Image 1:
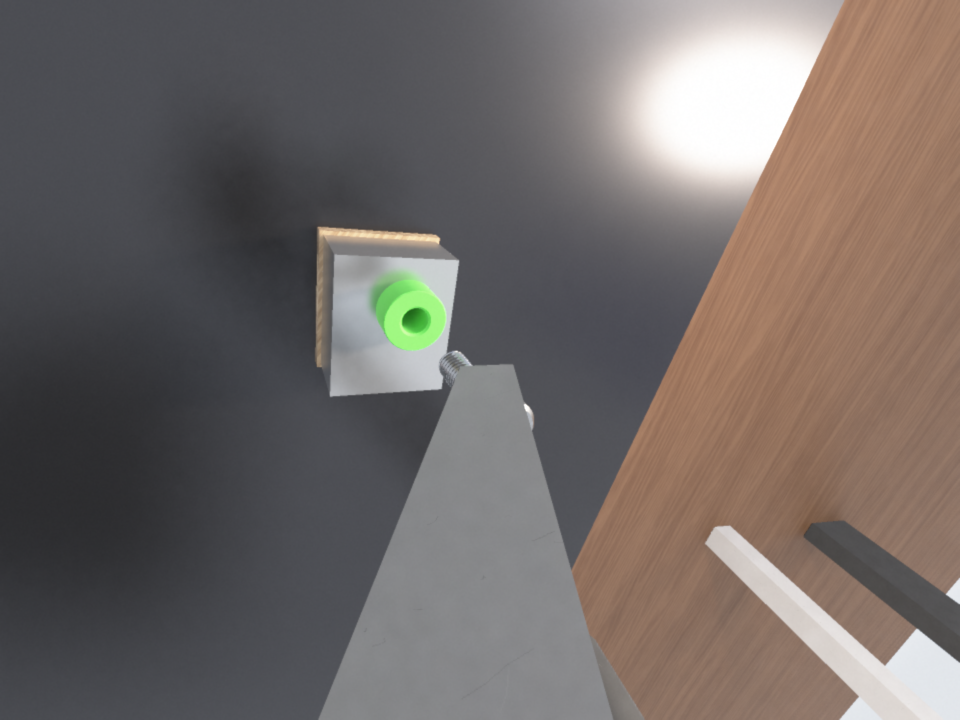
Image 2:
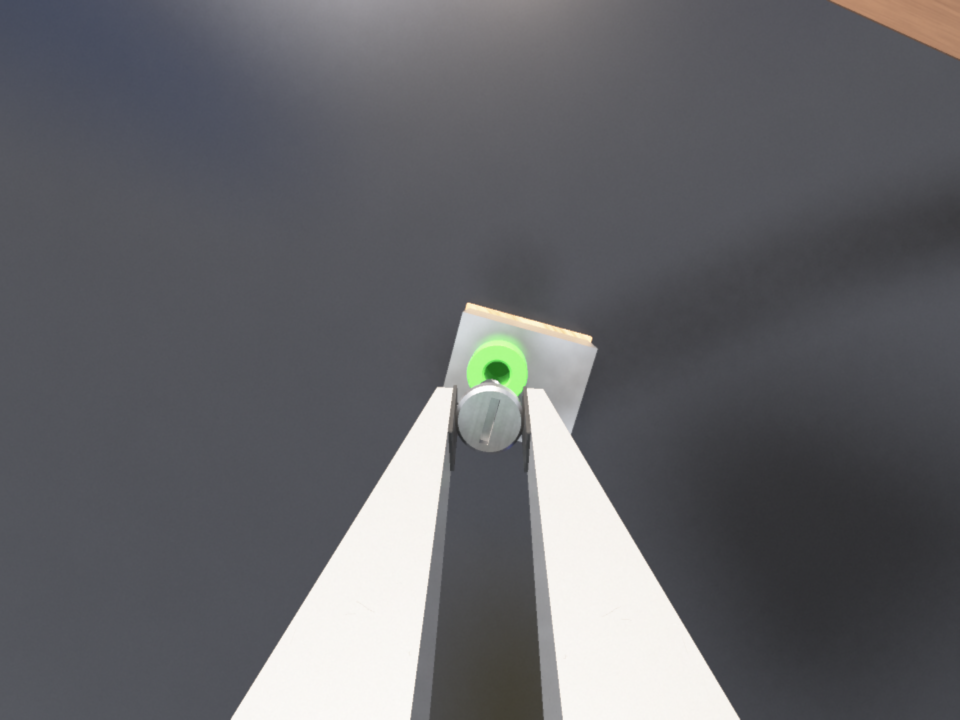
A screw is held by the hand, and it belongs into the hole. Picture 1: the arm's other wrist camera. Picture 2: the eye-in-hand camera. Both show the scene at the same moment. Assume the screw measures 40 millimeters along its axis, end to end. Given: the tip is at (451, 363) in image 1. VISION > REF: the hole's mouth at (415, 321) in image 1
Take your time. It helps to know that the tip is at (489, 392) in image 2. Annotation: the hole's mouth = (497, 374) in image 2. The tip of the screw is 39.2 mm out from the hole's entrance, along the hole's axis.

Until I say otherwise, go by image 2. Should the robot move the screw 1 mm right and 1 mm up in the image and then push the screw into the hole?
Not yet. That move goes the wrong way. Tilt the screw's tail end 3 degrees left, pivoting on its tip. Shift the screw 1 mm right and 1 mm down in the image. Then guide it straight in.
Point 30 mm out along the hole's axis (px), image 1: (439, 354)
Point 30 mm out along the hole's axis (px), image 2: (493, 390)
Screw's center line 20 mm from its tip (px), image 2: (489, 405)
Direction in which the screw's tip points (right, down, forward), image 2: [0.02, -0.13, 0.99]
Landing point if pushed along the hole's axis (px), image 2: (494, 371)
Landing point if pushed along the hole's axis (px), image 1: (418, 318)
